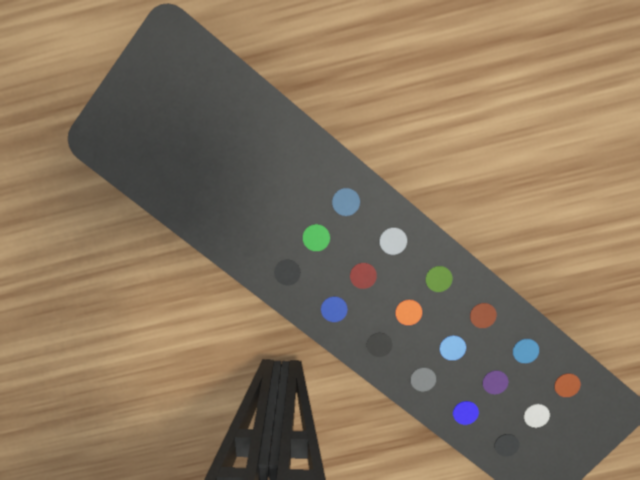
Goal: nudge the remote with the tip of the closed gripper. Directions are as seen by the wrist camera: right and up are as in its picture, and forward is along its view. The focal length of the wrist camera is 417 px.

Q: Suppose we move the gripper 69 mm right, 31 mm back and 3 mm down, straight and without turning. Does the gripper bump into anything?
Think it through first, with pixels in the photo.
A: Path of the gripper's tip: (281, 366) to (563, 418)
Height above the table: 4 mm to 35 mm
After 21 mm, a finger hits the remote at (365, 372).
Answer: Yes
